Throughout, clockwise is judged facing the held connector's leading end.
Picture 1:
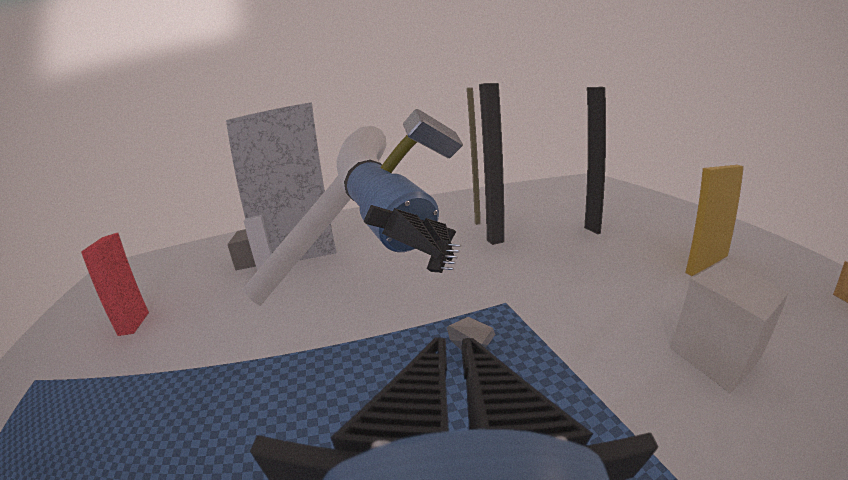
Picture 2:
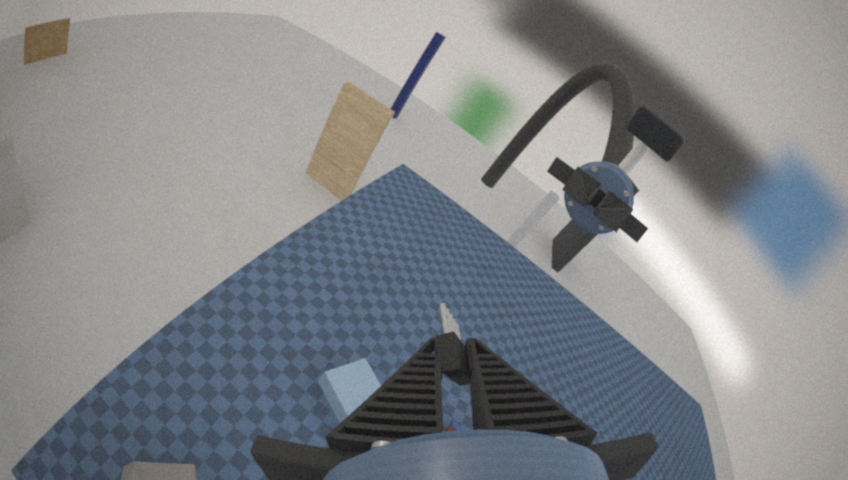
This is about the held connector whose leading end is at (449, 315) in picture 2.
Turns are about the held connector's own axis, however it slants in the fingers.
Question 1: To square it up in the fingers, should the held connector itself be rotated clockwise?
No

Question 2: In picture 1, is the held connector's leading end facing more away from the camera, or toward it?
Toward
